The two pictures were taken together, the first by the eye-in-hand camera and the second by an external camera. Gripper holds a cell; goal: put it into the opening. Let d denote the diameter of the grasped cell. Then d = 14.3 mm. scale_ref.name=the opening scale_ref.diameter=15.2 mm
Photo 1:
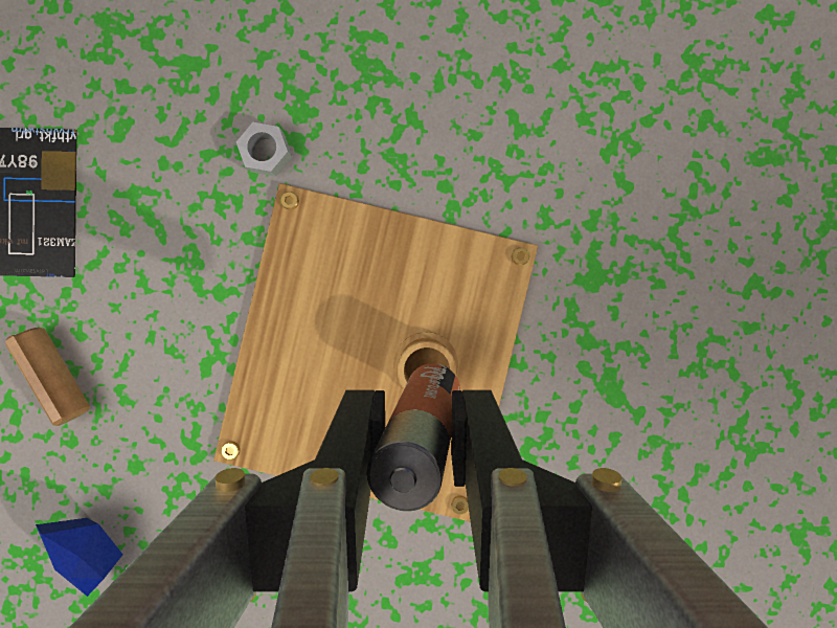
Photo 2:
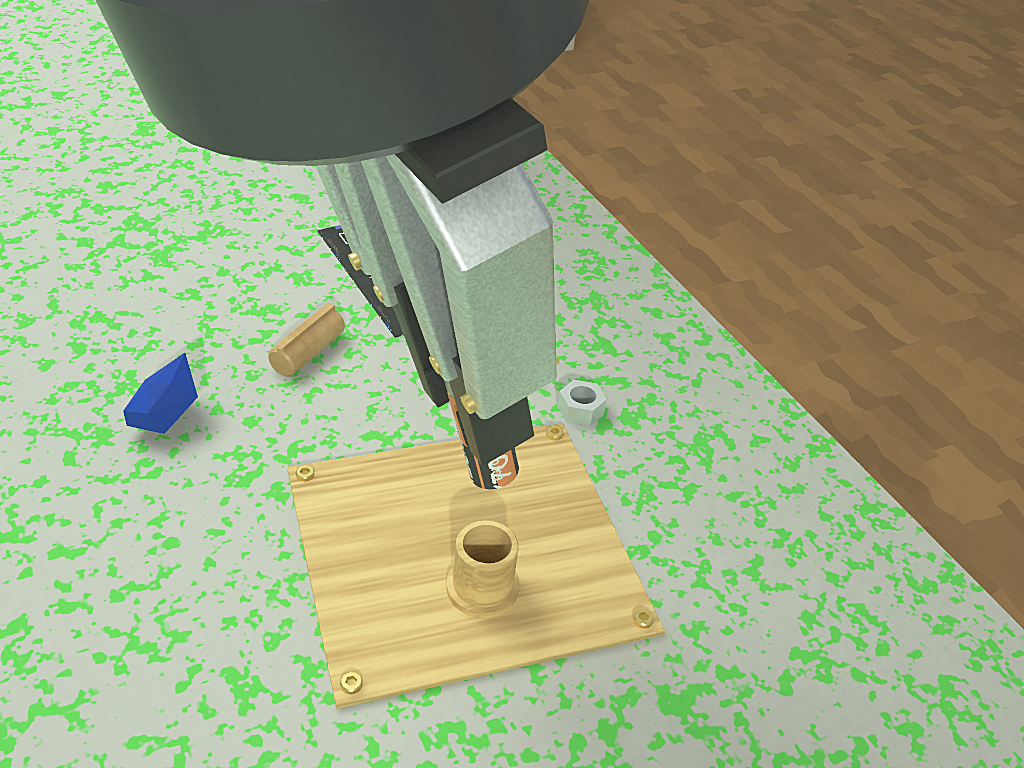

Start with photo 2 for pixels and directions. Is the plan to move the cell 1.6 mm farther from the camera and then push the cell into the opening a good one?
Not yet. Tilt the cell's back end 14.0° right, pivoting on its leading end. Then make that move, and push it straight in.

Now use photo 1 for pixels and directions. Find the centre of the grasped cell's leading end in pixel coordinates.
[433, 388]

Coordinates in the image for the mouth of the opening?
[426, 370]

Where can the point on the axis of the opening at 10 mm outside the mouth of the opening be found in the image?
[427, 374]

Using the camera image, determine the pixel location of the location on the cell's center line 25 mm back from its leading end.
[421, 424]

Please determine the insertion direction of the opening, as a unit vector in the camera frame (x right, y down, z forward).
[0.00, -0.01, 1.00]

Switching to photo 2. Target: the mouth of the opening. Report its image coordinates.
[487, 543]

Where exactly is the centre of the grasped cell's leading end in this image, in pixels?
[494, 471]

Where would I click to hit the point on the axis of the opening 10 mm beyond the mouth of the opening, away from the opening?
[489, 522]

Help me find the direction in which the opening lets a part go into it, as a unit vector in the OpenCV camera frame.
[-0.08, 0.74, 0.66]

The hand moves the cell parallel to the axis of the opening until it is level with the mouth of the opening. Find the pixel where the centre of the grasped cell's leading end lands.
[486, 547]

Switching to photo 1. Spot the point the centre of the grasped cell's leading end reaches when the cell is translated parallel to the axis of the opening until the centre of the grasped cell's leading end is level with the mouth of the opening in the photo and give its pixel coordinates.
[430, 373]
